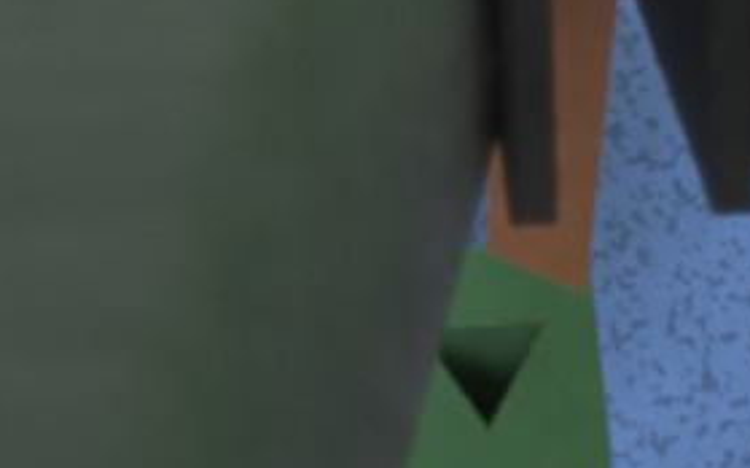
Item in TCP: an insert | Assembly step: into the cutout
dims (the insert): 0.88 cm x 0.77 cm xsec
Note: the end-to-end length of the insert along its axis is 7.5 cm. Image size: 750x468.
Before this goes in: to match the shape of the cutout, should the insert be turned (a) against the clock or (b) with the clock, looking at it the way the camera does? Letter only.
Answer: b
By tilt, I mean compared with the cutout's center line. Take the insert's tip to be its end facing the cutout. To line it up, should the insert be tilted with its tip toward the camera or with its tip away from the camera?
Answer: Tilt it 6° with its tip toward the camera.
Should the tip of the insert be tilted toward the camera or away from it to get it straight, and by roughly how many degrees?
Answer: Toward the camera, 6°
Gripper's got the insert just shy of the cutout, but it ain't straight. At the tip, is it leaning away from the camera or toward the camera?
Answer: Away
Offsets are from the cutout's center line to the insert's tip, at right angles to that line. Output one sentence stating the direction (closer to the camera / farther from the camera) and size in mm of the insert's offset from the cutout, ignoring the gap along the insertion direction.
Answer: The insert is 5.0 mm farther from the camera.
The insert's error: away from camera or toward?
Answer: Away from the camera.
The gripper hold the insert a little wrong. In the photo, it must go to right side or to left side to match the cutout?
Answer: Left side
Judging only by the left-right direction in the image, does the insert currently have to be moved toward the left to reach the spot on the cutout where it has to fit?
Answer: Yes
